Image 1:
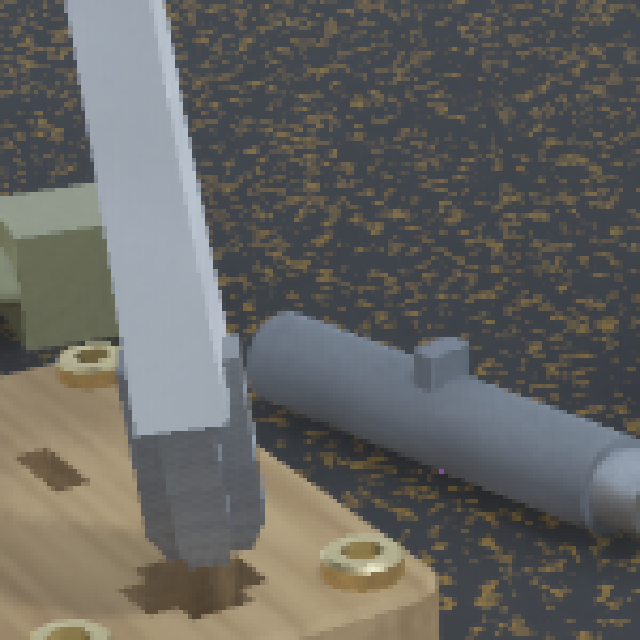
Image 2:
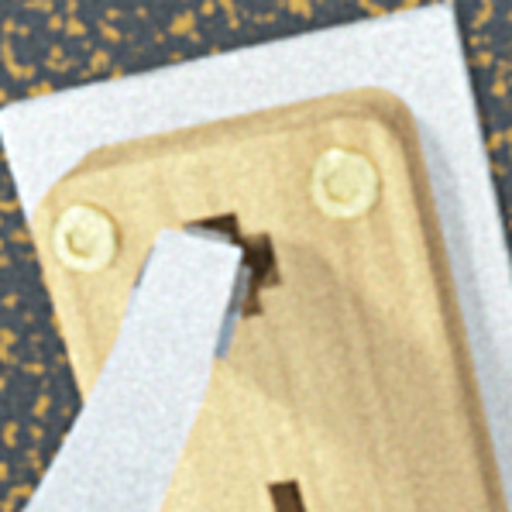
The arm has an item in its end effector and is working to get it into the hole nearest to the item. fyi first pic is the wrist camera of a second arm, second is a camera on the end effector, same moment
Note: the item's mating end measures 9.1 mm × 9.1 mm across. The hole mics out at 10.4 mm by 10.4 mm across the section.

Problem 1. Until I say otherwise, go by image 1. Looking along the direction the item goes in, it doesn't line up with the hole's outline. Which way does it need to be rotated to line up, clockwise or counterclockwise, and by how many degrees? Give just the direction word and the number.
counterclockwise 28
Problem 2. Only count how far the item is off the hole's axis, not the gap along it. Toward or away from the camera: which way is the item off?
Toward the camera
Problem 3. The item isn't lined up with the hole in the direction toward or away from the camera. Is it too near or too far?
Too near
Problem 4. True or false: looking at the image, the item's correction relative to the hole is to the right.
False
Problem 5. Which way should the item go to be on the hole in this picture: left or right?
left
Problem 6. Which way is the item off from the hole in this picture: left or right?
right
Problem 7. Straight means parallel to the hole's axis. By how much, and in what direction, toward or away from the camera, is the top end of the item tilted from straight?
3° toward the camera
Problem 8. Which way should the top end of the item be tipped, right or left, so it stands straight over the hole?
It should be tipped right.
